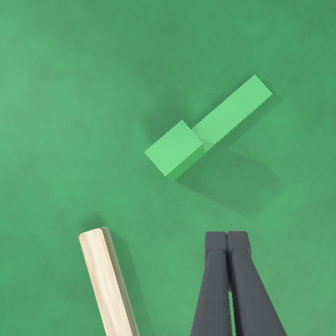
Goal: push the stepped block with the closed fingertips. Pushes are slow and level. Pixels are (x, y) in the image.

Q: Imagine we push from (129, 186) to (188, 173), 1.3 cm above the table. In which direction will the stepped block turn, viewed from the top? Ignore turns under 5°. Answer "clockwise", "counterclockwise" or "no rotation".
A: counterclockwise
